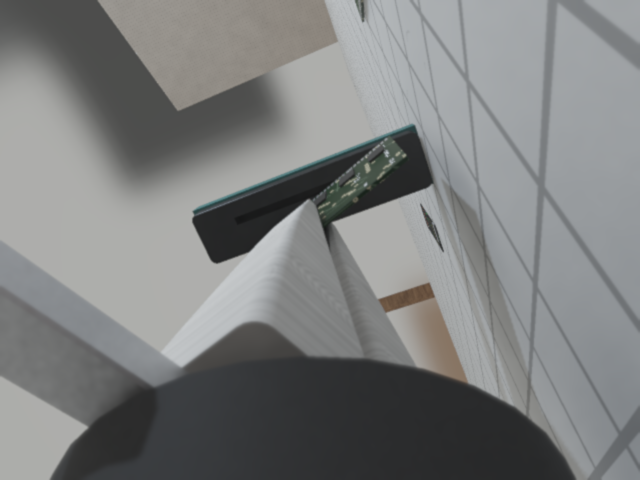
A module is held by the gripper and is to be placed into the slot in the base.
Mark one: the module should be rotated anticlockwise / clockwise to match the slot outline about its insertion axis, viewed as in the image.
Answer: clockwise
